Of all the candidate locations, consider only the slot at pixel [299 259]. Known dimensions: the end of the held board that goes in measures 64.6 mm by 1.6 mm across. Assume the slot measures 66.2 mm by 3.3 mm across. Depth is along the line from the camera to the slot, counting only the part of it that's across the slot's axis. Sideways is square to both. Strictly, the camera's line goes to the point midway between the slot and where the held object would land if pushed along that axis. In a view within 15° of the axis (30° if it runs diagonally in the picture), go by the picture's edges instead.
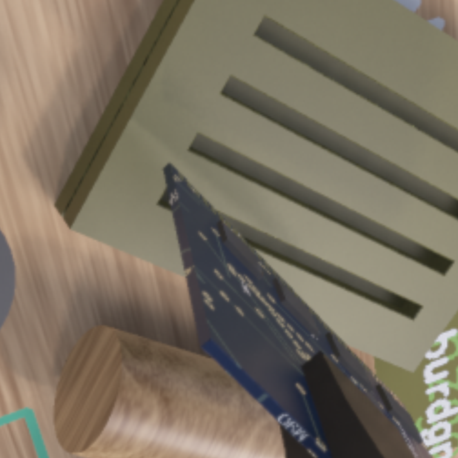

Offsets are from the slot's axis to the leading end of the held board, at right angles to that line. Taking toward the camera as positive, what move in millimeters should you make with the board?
-9 mm
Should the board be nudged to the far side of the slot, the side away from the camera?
Yes
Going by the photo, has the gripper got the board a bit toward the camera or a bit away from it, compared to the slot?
A bit toward the camera, 9 mm.
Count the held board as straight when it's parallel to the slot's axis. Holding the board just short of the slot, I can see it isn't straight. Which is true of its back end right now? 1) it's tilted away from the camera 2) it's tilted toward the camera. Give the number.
2
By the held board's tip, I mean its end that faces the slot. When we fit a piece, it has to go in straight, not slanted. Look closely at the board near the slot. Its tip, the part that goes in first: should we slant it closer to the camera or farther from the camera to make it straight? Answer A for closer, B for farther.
A
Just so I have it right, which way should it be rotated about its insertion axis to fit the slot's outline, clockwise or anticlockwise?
Anticlockwise
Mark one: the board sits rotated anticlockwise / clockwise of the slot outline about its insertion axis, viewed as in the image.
clockwise
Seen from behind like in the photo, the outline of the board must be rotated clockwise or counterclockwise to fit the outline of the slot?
counterclockwise
